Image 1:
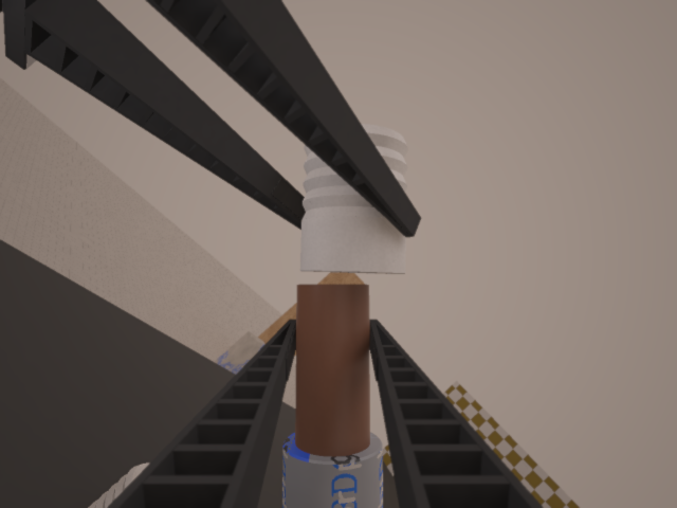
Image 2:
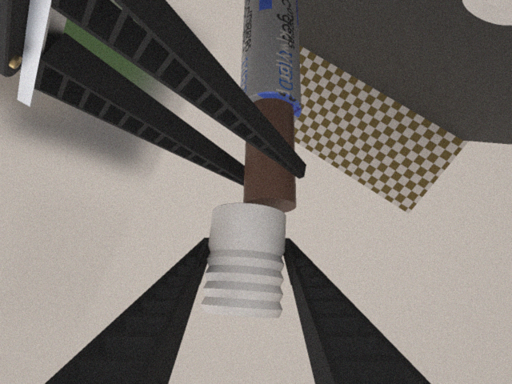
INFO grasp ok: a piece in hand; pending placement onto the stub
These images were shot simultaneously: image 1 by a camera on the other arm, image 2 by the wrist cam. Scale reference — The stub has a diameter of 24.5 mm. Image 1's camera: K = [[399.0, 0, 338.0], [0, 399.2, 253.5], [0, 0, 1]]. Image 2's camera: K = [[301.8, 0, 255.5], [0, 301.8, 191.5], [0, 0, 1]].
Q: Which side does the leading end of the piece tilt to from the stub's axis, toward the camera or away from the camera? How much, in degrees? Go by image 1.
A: away, 2°
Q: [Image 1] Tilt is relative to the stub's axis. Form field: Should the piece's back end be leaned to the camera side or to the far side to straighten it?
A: The back end should be leaned 2° to the far side.
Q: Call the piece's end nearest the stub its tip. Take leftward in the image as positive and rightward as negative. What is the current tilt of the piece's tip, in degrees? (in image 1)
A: 2°
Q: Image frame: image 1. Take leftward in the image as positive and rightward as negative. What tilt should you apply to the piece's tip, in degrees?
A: -2°
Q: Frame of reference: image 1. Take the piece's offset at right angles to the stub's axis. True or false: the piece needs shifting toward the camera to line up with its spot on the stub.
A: False
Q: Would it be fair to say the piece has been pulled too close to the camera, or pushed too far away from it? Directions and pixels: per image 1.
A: pulled
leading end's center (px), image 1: [352, 272]
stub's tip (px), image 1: [333, 284]
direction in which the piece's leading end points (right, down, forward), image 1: [-0.03, 1.00, -0.05]
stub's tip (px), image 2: [269, 206]
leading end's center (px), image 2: [249, 214]
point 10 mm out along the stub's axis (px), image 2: [269, 227]
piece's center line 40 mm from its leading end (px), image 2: [241, 307]
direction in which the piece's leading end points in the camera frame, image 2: [0.07, -0.94, 0.34]
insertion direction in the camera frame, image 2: [0.02, -0.94, 0.34]
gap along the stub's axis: 3.7 mm
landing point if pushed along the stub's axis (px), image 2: [249, 206]
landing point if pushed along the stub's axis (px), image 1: [352, 284]
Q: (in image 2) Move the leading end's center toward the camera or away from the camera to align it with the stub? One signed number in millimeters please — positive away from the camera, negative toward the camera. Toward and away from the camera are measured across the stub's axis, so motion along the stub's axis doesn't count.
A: -0.5
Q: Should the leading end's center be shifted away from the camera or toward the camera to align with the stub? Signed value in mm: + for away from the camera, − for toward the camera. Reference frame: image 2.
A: -0.5
